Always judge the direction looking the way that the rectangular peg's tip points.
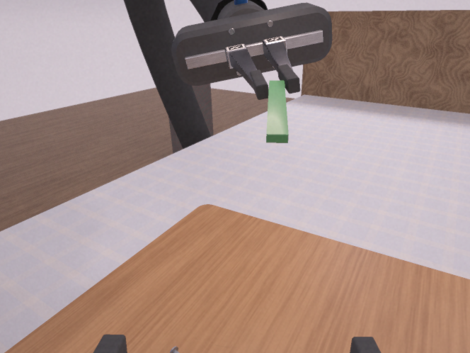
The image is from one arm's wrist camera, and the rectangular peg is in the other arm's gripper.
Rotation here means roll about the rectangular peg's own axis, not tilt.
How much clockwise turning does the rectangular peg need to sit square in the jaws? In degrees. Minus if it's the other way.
9
